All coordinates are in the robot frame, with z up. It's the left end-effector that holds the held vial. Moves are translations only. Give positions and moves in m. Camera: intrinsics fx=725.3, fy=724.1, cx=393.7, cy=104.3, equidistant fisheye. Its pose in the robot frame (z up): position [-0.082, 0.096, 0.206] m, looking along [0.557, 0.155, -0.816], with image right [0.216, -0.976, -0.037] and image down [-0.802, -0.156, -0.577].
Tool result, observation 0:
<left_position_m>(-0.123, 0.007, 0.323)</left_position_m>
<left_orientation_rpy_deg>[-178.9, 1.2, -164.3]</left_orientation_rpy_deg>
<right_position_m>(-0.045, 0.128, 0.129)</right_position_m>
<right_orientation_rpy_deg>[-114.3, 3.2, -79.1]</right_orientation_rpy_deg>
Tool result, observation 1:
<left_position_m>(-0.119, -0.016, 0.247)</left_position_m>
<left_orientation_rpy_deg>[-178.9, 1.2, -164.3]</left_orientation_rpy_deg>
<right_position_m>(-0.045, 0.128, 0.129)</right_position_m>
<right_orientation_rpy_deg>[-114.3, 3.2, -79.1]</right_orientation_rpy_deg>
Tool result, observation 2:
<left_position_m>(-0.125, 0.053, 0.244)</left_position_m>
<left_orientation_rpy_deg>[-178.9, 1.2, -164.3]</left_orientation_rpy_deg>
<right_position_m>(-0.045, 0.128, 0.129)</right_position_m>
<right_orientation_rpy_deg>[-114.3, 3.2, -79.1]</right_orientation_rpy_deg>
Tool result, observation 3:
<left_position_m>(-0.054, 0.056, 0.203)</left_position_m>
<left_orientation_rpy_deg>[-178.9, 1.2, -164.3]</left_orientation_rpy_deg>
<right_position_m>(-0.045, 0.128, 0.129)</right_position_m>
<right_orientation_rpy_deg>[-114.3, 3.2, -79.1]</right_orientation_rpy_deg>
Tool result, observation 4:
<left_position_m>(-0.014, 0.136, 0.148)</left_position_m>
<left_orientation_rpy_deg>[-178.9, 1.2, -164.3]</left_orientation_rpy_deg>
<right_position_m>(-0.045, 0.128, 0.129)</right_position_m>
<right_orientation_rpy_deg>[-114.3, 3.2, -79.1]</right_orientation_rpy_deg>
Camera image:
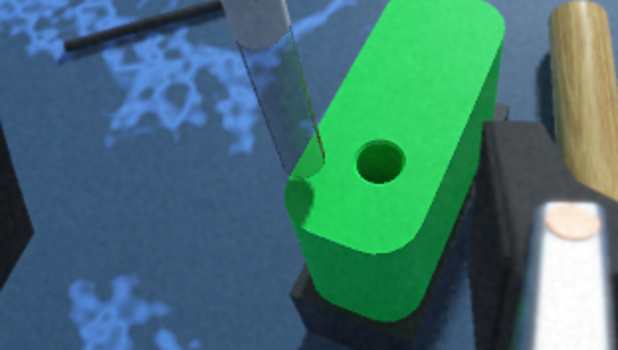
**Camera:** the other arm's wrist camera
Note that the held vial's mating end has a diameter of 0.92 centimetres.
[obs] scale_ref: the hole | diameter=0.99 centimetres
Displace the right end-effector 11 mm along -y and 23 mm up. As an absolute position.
(-0.045, 0.117, 0.152)
